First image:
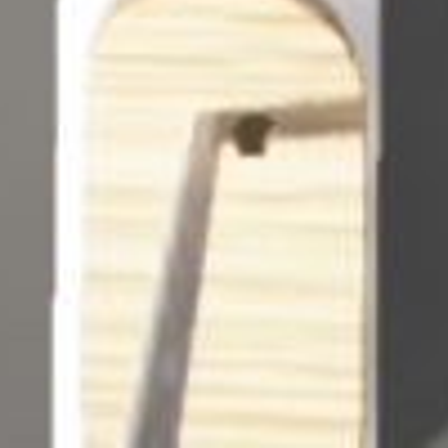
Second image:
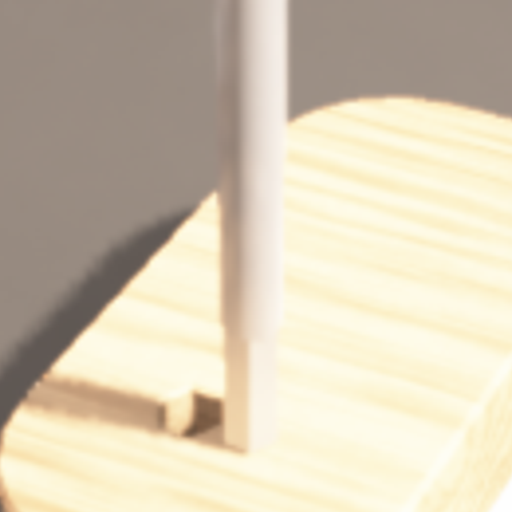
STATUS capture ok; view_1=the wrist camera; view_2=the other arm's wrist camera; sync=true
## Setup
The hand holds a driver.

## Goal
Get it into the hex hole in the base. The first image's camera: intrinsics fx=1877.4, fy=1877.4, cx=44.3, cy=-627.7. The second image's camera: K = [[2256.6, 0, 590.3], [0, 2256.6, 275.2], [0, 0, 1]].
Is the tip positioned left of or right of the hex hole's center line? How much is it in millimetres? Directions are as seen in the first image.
5 mm left

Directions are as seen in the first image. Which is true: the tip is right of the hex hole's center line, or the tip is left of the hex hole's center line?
left

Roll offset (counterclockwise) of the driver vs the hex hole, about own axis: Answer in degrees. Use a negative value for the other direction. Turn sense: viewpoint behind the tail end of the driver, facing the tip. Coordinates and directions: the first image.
-1

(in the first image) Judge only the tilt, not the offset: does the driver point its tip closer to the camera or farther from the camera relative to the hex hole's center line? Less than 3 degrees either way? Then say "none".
none

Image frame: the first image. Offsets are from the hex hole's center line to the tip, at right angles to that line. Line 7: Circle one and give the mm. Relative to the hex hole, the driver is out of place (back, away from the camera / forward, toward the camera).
Forward, toward the camera, 1 mm

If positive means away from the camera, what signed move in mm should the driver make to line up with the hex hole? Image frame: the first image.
+1 mm

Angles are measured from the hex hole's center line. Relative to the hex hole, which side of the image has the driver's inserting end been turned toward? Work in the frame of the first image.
Right

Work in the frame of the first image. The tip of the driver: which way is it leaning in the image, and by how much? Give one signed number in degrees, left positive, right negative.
-5°
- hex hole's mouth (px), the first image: [254, 136]
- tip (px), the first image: [204, 129]
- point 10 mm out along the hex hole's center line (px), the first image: [261, 175]
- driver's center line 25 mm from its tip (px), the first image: [186, 233]
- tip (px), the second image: [250, 433]
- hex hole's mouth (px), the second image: [190, 410]
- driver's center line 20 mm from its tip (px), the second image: [250, 193]
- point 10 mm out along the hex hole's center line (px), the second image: [174, 292]
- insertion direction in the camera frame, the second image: [-0.01, 0.78, 0.63]
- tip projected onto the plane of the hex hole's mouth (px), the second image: [251, 437]
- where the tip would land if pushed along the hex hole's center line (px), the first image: [204, 128]

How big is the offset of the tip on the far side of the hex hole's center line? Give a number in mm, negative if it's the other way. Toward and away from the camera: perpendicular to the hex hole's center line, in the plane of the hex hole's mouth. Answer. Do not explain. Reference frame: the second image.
-3

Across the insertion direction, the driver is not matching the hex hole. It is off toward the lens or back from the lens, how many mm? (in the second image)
Toward the lens, 3 mm.
